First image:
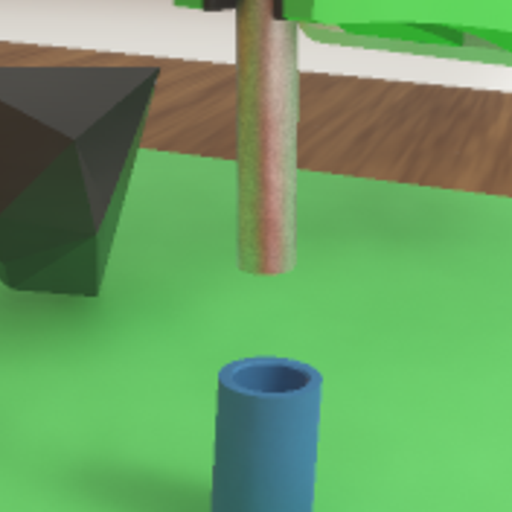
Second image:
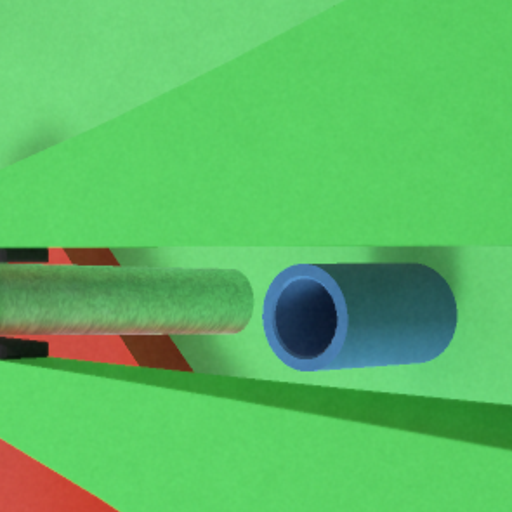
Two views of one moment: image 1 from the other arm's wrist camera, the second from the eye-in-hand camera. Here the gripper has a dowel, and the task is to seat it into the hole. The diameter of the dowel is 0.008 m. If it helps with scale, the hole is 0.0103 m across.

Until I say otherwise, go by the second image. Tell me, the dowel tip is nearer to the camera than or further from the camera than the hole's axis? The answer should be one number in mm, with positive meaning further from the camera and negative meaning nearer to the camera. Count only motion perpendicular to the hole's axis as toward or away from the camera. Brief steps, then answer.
The second image: tip at x=231, y=301, hole at x=303, y=317
The first image: tip at x=266, y=264, hole at x=270, y=376
Let g be the gap along the axis, d the offset away from the second image's camera, and s the offset downward in the second image
s ≈ -2.4 mm
In the second image it looks 8.3 mm out along the axis: 0.66 g + 0.75 d + 0.01 s = 8.3
In the first image it looks 14.9 mm out along the axis: 0.92 g - 0.36 d - 0.13 s = 14.9
Solving: g = 15.0 mm, d = -2.1 mm
Answer: -2.1
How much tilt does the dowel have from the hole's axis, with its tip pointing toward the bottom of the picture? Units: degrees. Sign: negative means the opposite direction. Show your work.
Tip at x=231, y=301
30 mm back along its center line: x=21, y=299
If it were straight, that would be at x=34, y=307
The difference has a component of 8.6 px toward the top of the picture
At about 9.01 px/mm, that's 8.6 / 9.01 = 1.0 mm
Its tail end leans asin(1.0 / 30) = 2° that way, so its tip points toward the bottom of the picture
Answer: 2
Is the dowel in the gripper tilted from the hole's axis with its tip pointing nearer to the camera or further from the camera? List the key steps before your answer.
If it were straight, the dowel would be seen about 44° from end-on
It's seen about 49° from end-on
Its tail end leans 49 - 44 = 5° further from the camera, so its tip points nearer to the camera
Answer: nearer
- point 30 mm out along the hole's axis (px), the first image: x=284, y=161
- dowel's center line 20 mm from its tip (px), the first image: x=267, y=122
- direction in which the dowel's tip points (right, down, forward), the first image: [-0.03, 0.97, 0.23]
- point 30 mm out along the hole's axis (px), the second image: x=127, y=324
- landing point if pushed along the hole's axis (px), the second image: x=314, y=298
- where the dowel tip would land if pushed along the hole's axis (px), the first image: x=260, y=368
